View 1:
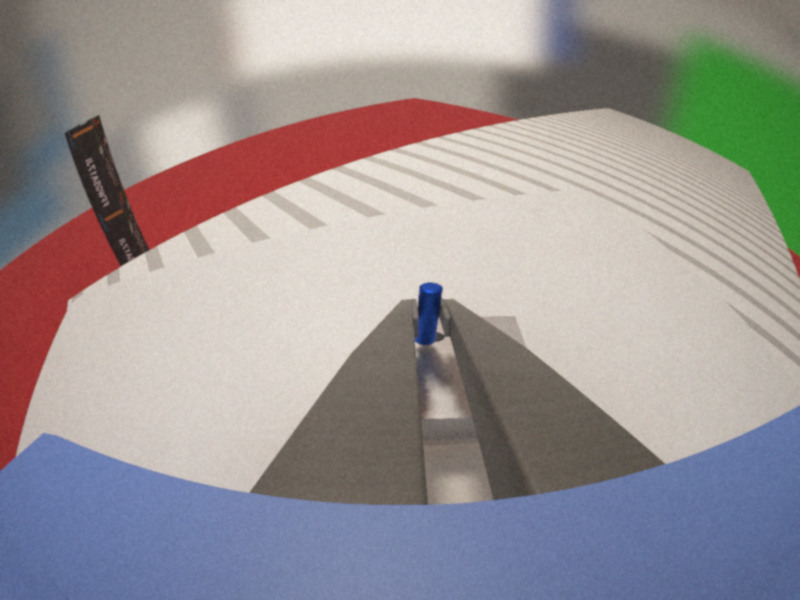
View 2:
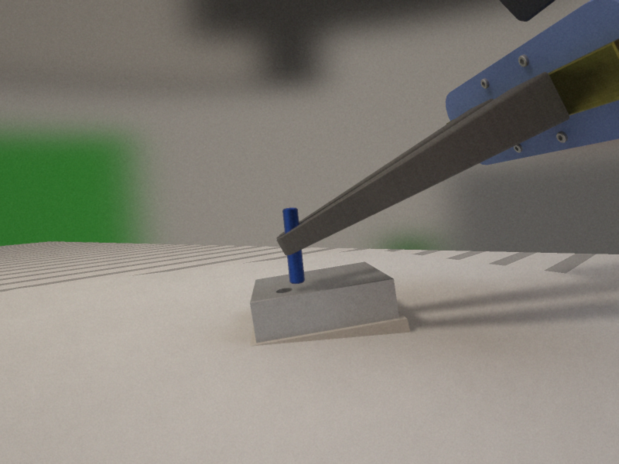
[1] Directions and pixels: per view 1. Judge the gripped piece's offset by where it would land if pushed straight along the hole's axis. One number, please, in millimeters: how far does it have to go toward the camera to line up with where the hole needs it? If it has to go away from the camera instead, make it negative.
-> -6.8 mm

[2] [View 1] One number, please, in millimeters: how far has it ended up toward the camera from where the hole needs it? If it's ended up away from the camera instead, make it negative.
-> +6.8 mm

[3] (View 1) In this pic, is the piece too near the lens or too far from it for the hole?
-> Too near

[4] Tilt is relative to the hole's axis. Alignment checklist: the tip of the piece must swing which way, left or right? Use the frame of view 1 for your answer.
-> right

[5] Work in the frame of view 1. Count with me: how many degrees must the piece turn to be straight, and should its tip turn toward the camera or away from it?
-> 2.9 degrees, toward the camera.

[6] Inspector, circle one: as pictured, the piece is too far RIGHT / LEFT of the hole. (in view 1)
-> Left
